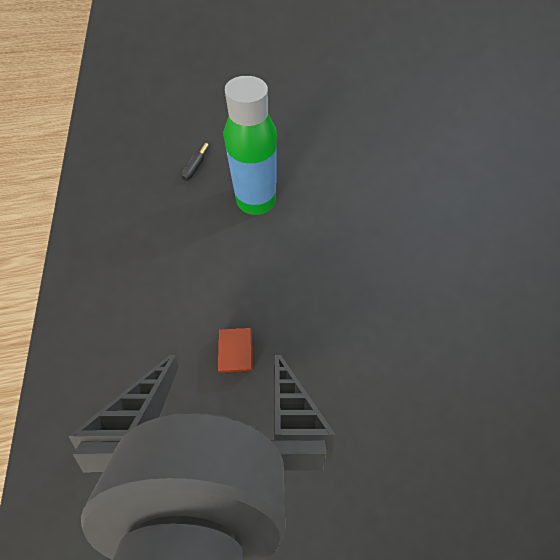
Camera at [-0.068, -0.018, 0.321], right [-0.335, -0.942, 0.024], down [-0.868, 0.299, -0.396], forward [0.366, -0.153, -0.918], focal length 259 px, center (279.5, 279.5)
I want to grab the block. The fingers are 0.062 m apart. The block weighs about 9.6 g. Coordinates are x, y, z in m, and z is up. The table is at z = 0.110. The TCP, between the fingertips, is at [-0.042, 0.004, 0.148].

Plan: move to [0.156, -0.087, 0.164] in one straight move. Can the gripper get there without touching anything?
No

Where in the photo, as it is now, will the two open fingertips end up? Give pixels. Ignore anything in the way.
[230, 112] and [298, 113]

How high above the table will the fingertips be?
0.054 m

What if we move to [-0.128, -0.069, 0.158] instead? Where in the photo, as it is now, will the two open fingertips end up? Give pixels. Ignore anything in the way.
[342, 474] and [460, 473]

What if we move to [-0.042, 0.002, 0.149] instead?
[180, 360] and [278, 360]

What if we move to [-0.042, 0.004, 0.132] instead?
[185, 363] and [274, 363]

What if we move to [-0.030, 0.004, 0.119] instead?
[187, 350] and [269, 350]

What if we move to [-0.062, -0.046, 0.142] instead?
[262, 366] and [356, 366]
